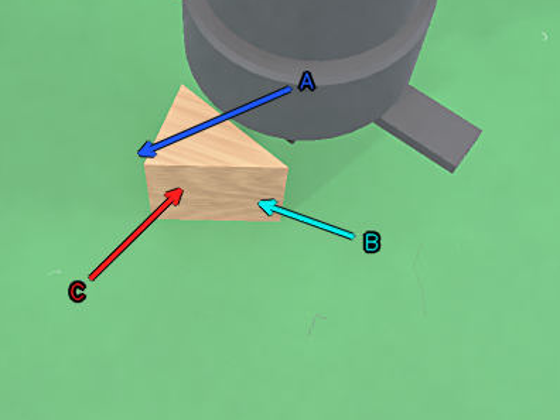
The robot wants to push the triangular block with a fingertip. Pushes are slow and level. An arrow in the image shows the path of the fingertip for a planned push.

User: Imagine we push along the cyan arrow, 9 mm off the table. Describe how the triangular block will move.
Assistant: It slides along with almost no turn.

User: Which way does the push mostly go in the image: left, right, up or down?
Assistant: left

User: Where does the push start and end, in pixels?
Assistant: From (351, 236) to (261, 203)
